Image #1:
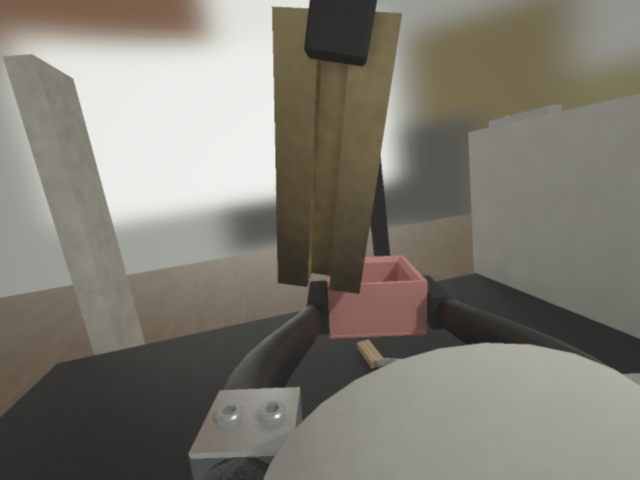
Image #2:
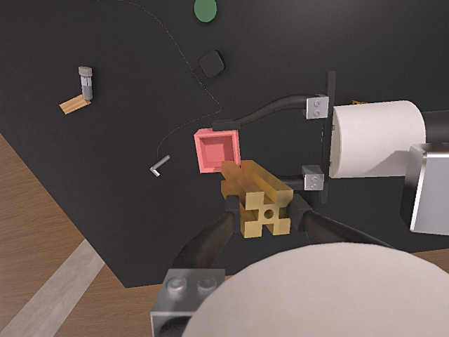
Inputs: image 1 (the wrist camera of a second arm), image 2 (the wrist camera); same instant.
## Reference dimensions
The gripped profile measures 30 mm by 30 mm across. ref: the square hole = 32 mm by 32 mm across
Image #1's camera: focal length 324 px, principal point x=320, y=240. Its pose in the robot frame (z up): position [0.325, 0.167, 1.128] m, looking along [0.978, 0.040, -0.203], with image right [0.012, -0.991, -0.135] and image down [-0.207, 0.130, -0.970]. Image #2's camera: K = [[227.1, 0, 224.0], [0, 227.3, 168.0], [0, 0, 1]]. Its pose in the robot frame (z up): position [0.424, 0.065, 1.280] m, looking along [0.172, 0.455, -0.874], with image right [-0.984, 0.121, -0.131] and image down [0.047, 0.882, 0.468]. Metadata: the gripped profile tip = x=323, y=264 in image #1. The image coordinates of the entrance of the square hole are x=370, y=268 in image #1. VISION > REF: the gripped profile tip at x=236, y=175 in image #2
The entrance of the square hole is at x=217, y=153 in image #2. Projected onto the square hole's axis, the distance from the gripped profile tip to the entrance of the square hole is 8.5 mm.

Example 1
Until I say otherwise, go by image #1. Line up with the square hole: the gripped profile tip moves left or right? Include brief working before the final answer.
Tip at x=323, y=264, square hole at x=370, y=268
Gap along the axis ≈ 8.5 mm
Pushed straight in, it lands at x=324, y=284
Its miss has a component of 46.1 px left
Scale that way ≈ 2.32 px/mm
Offset = 46.1 / 2.32 = 19.9 mm
So: Right
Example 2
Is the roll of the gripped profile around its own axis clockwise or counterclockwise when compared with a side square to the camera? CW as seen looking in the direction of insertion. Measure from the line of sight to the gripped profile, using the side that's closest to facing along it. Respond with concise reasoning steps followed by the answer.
Across its tip, its midline runs from x=286, y=260 to x=360, y=269
Square to the camera, that would run from x=286, y=261 to x=360, y=267
So it's rolled about 5° clockwise
So: Clockwise
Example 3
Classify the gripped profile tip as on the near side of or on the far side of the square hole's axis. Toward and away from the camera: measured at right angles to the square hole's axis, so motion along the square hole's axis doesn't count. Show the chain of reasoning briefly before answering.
Image #1: tip at x=323, y=264, square hole at x=370, y=268
Image #2: tip at x=236, y=175, square hole at x=217, y=153
Let g be the gap along the axis, d the offset away from image #1's camera, and s the offset to the right in image #1
s ≈ -19.9 mm
In image #1 it looks 1.8 mm out along the axis: 0.95 g + 0.31 d + 0.02 s = 1.8
In image #2 it looks 26.2 mm across the axis (right is positive): -0.89 d - 0.46 s = 26.2
Solving: g = 8.6 mm, d = -19.2 mm
So: Near side
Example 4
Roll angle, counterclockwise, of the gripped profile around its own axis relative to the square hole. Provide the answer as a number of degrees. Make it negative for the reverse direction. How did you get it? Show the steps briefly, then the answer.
Across its tip, its midline runs from x=286, y=260 to x=360, y=269
Matched to the square hole, that would run from x=286, y=262 to x=360, y=266
So it's rolled about 7° clockwise
So: -7
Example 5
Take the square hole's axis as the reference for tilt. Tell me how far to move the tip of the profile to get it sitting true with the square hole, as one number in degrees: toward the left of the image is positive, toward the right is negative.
-7°
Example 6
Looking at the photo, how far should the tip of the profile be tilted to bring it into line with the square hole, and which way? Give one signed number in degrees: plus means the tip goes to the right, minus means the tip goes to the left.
7°
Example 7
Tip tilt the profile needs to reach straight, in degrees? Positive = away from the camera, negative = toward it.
-19°
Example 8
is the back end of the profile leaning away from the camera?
no
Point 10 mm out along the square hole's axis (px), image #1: x=369, y=247
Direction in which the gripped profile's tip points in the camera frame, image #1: [-0.05, 0.85, 0.53]
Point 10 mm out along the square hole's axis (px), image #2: x=215, y=156
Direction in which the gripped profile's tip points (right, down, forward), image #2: [-0.19, -0.26, 0.95]
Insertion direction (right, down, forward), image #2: [0.13, -0.39, 0.91]
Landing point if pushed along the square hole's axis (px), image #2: x=237, y=172
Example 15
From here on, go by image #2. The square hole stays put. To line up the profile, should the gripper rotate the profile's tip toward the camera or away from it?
Rotate the tip 13° toward the camera.
